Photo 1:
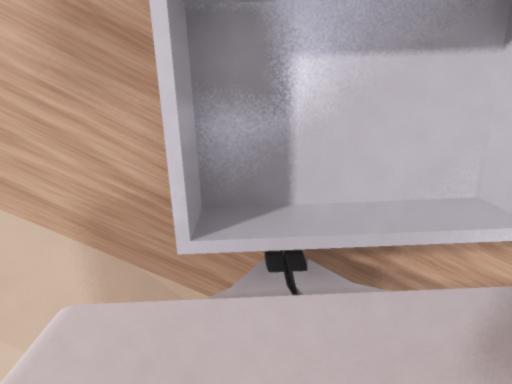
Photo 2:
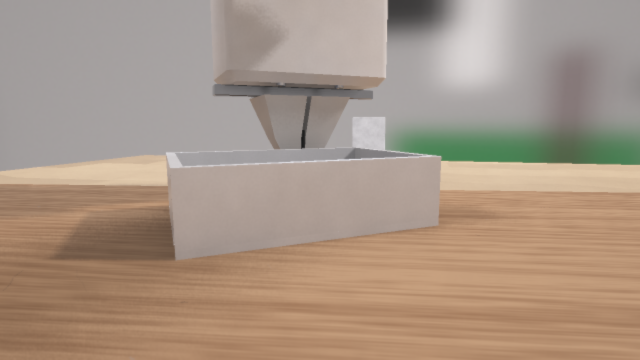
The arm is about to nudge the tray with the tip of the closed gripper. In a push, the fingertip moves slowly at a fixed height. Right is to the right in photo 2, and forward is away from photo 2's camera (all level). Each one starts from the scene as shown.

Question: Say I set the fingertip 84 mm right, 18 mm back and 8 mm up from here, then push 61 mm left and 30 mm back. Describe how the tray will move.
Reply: It slides along with almost no turn.

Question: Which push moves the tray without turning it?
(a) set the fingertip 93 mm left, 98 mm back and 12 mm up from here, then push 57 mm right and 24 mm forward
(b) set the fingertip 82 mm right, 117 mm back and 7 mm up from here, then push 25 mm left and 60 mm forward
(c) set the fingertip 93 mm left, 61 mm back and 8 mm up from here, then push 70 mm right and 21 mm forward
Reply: (a)

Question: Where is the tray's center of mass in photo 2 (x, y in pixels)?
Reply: (294, 196)

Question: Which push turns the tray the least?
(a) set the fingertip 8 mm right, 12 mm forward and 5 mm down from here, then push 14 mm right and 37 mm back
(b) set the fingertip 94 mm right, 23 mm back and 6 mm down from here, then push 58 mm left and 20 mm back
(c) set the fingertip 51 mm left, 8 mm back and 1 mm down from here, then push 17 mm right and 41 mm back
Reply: (b)

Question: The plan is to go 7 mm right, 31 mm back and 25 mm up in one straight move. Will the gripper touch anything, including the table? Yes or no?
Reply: Yes
